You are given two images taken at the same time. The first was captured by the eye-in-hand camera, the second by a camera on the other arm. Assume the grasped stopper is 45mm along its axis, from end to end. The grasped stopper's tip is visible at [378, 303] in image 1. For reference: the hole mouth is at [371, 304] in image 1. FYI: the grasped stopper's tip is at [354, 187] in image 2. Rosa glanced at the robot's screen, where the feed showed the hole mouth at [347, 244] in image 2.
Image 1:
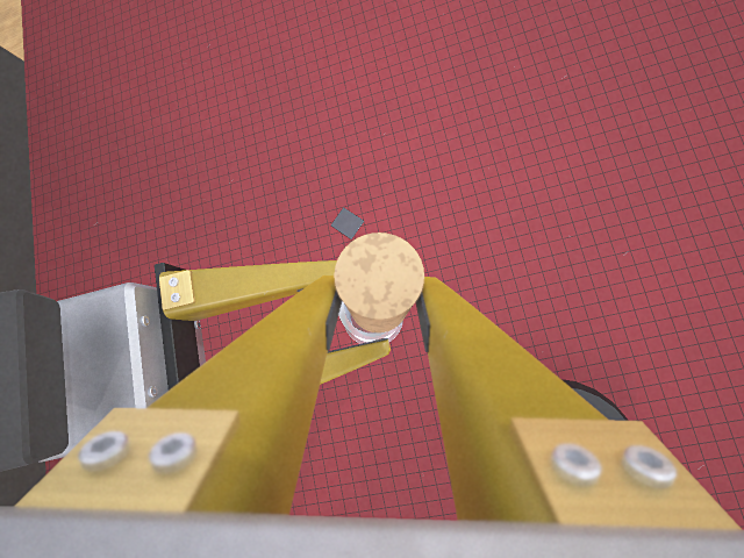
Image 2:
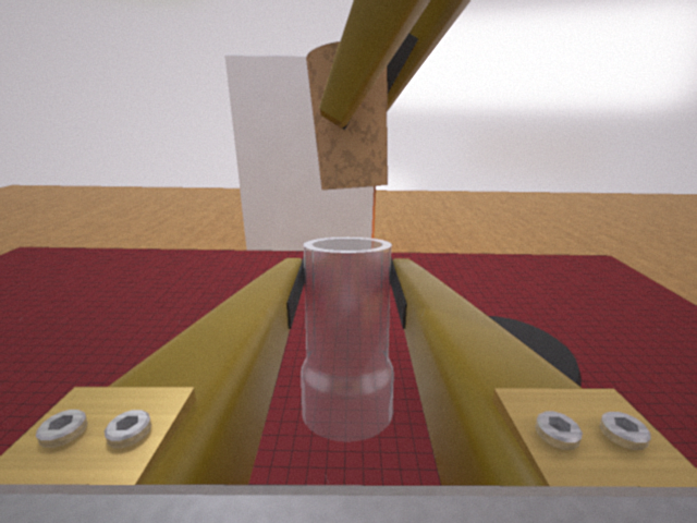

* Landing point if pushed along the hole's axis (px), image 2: [354, 242]
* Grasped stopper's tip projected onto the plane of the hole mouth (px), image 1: [378, 309]
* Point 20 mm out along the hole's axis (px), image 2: [347, 190]
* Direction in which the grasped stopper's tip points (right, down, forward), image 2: [0.07, 0.98, 0.21]
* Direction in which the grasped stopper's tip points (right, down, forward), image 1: [0.01, 0.26, 0.96]
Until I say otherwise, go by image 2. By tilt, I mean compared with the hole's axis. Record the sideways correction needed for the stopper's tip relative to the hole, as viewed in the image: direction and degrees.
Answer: Left, 4°
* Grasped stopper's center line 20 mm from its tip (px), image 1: [378, 292]
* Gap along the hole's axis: 20.8 mm
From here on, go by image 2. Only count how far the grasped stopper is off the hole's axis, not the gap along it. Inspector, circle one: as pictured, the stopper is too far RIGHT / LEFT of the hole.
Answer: Right
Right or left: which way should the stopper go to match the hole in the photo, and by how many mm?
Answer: Left, 2.7 mm
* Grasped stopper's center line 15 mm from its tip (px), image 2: [352, 145]
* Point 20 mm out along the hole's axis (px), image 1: [371, 299]
